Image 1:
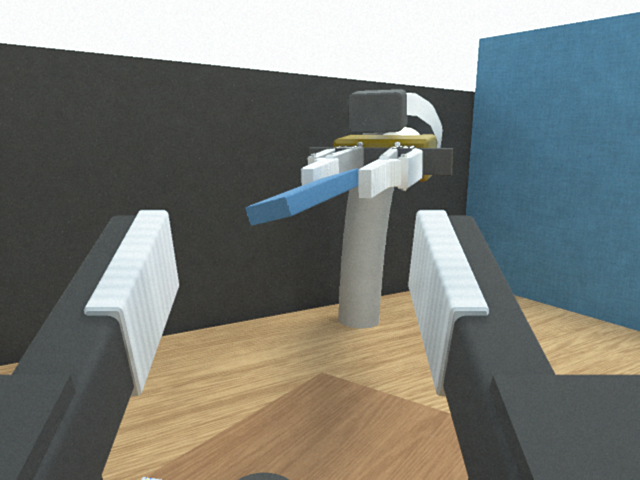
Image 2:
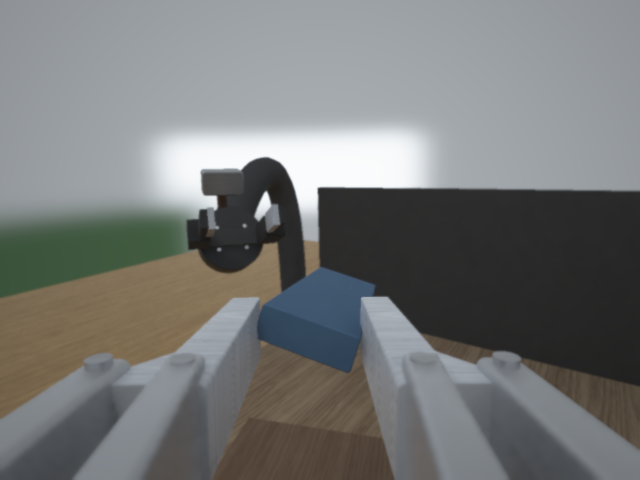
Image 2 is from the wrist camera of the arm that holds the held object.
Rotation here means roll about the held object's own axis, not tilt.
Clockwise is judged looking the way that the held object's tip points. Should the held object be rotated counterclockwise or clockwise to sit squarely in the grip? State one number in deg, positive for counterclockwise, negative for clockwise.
17
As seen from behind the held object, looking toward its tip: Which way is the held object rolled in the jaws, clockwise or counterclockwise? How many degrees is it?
Clockwise, 17°
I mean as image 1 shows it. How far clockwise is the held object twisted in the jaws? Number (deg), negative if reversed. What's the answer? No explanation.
-17
